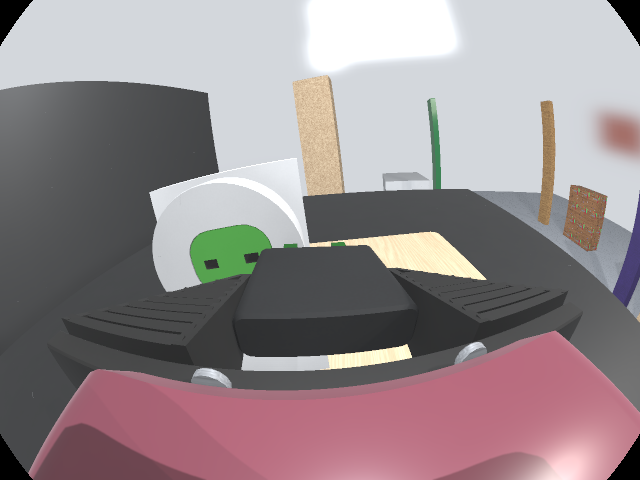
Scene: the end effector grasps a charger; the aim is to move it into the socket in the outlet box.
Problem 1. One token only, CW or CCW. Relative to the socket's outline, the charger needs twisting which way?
CCW
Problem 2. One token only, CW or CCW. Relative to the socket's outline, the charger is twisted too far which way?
CW
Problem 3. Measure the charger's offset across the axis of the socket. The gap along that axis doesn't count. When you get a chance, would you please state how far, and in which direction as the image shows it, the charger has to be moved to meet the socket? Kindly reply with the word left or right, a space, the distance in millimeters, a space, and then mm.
left 38.9 mm
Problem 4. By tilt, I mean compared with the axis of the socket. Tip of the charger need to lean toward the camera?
Yes
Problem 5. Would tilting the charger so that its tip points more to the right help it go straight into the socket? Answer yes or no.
no
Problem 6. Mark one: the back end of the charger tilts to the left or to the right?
left
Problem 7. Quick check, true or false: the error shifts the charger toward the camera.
True
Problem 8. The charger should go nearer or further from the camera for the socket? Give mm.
Further, 16.0 mm.
